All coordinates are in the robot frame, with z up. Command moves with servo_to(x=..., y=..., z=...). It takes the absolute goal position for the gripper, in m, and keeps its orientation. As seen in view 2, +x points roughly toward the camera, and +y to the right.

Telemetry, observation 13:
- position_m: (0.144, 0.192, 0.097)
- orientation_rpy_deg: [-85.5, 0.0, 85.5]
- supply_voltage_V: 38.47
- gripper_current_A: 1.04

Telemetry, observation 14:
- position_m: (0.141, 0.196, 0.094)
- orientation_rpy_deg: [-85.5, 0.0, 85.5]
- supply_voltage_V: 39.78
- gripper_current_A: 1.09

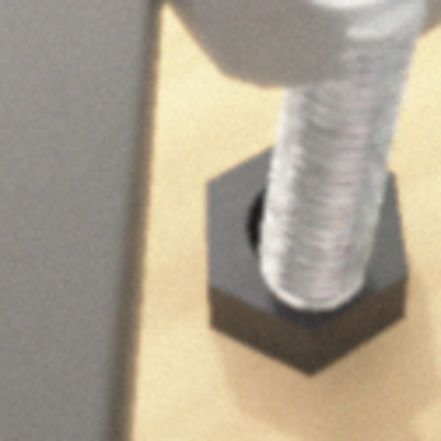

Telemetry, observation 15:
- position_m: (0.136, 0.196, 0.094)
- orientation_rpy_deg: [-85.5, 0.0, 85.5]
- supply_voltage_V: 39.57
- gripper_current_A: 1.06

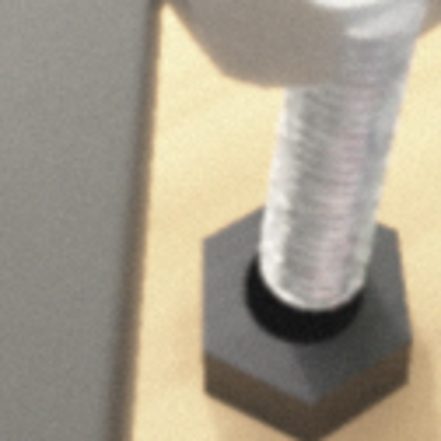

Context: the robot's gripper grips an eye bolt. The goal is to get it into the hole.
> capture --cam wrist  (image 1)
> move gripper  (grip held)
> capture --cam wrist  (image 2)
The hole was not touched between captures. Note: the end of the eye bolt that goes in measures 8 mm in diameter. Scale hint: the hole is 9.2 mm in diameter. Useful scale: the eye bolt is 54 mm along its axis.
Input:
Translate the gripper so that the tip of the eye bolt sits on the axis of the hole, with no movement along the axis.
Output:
servo_to(x=0.137, y=0.195, z=0.094)
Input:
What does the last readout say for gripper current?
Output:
1.06 A
